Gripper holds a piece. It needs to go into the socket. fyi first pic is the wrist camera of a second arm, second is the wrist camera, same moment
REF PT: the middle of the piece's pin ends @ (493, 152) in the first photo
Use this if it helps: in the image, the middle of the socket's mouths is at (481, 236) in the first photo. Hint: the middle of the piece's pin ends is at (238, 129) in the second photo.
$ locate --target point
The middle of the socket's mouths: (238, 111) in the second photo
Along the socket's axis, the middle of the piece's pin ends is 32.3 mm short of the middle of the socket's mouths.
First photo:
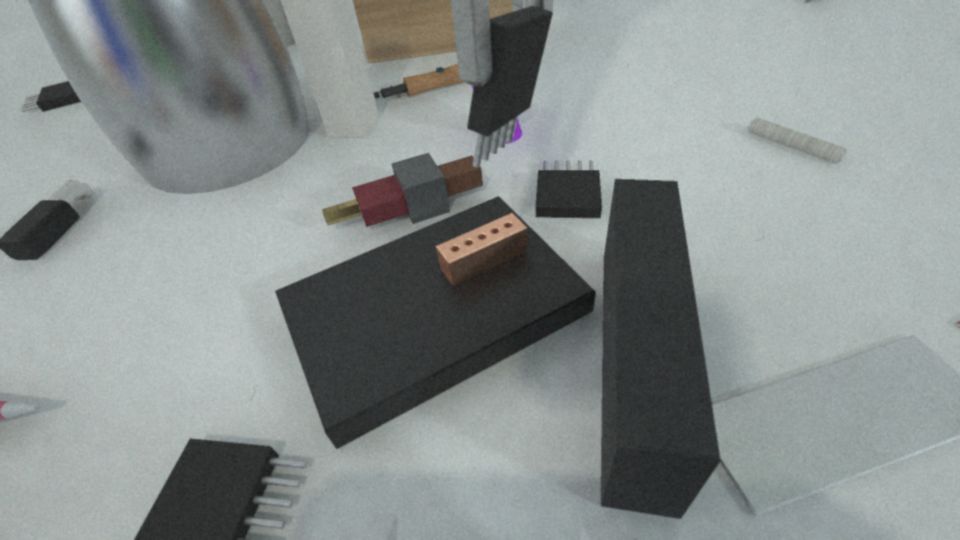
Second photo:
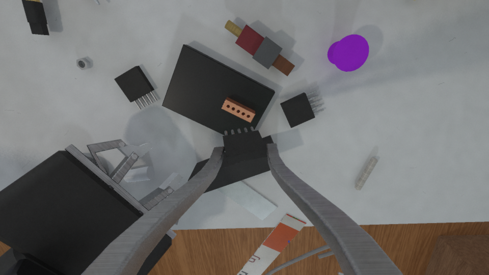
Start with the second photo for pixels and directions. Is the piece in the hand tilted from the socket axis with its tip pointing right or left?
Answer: left
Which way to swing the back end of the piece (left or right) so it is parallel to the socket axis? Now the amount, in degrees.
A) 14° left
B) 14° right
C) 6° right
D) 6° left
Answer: A
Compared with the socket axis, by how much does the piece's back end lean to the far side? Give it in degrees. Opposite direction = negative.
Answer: 6
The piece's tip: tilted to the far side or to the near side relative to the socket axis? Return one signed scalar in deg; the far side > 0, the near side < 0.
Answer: -6
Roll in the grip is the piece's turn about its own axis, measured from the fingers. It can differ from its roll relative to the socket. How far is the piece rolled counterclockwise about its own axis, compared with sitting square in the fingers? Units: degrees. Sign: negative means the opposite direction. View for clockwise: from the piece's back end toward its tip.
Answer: -1
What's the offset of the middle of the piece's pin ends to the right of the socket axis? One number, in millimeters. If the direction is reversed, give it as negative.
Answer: 3.8
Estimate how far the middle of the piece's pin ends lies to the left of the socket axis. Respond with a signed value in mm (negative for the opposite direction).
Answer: -3.8
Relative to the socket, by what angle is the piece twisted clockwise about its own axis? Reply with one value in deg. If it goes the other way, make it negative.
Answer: -32
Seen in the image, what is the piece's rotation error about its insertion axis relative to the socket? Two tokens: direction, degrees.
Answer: anticlockwise 32
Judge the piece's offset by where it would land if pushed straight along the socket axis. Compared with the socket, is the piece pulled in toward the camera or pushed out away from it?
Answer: Pushed out
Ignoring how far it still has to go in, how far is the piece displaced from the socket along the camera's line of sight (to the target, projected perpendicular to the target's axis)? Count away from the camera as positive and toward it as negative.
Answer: +4.6 mm
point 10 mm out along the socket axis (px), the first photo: (479, 213)
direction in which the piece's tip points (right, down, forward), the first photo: [-0.17, 0.75, 0.64]
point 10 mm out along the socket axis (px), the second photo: (237, 114)
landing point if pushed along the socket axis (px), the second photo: (241, 117)
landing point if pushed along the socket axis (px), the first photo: (499, 236)
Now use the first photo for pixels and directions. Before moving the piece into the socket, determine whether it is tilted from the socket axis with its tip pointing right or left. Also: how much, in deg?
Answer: left, 15°
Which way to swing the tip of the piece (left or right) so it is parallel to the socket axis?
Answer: right
